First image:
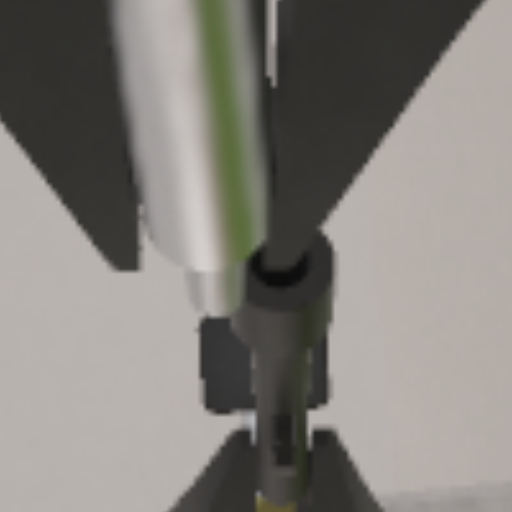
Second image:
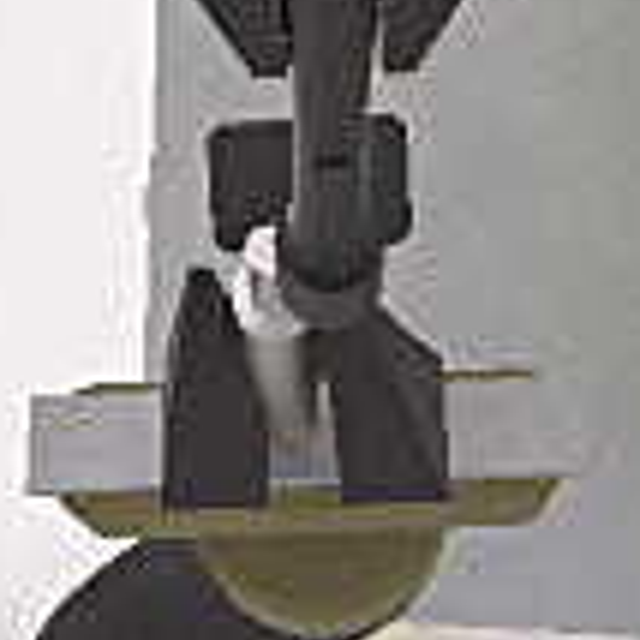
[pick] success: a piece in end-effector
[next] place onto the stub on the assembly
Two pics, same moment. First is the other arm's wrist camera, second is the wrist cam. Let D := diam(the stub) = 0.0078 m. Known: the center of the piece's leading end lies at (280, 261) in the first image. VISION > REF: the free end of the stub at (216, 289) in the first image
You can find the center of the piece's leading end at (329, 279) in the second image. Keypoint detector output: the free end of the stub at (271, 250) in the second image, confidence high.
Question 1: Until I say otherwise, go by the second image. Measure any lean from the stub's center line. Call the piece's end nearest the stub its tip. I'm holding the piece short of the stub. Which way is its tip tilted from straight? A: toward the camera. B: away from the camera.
A
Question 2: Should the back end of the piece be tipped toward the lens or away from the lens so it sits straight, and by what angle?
Toward the lens, 4°
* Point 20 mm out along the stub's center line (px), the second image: (267, 203)
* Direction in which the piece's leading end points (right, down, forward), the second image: [-0.02, 0.46, 0.89]
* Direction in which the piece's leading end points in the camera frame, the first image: [-0.05, -0.48, -0.88]
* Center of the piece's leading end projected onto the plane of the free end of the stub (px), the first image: (280, 237)
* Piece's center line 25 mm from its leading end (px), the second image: (329, 207)
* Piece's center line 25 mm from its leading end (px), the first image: (281, 342)
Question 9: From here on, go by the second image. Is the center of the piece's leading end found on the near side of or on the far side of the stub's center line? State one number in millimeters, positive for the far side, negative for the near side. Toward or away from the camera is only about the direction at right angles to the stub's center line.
-7.3
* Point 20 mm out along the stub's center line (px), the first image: (223, 346)
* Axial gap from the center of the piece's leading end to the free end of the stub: 7.5 mm
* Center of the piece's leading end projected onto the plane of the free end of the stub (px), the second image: (329, 295)
